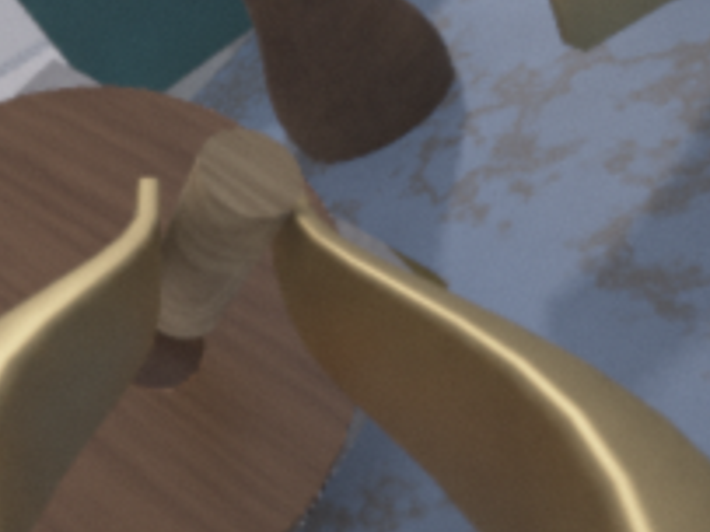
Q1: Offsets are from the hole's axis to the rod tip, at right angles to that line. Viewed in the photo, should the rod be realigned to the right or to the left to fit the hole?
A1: Left
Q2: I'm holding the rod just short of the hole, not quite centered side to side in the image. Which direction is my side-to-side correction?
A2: Leftward.
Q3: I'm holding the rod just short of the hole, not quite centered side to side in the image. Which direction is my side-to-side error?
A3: Rightward.
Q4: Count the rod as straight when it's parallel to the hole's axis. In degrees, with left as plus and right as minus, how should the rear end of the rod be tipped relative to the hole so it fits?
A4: +16°
